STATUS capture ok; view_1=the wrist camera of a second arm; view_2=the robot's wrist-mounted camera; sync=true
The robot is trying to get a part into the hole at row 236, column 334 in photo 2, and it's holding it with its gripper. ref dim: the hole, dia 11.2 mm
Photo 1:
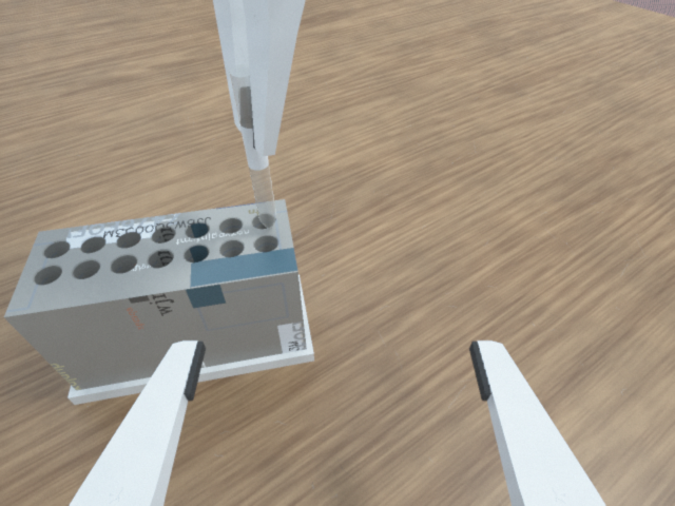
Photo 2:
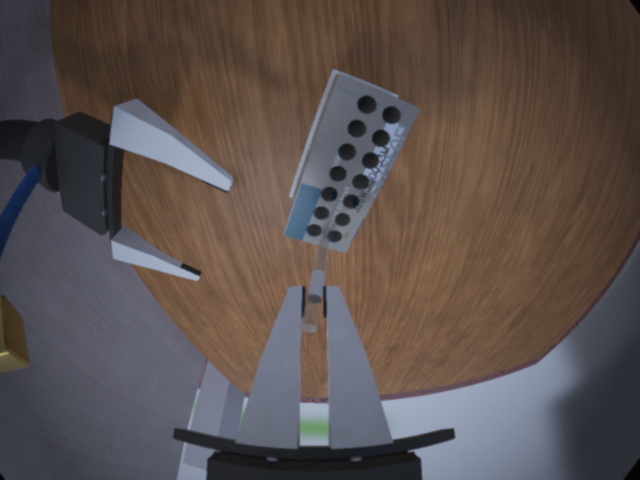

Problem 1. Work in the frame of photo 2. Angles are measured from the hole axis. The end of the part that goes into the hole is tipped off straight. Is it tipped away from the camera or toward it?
away
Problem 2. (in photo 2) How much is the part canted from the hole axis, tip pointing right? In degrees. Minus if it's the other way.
5.3
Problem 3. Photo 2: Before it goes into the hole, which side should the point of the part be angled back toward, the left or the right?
It should be angled back toward the left.
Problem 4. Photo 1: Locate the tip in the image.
(269, 227)
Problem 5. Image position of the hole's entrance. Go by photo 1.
(263, 220)
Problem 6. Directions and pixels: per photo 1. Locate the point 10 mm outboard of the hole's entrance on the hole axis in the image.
(260, 205)
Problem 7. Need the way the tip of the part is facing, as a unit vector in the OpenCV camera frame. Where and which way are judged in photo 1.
[-0.01, 0.61, 0.79]
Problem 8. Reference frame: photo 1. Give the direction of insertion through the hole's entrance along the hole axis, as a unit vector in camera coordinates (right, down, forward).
[0.01, 0.69, 0.72]
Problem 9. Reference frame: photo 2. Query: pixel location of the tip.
(325, 237)
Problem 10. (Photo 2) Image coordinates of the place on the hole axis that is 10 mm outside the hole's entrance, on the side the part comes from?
(334, 245)
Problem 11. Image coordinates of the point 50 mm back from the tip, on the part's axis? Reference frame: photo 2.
(316, 286)
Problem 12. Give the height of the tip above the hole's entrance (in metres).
0.0003 m
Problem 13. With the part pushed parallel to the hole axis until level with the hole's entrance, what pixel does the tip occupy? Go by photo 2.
(325, 237)
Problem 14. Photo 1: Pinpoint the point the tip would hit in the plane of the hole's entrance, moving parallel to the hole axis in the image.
(270, 228)
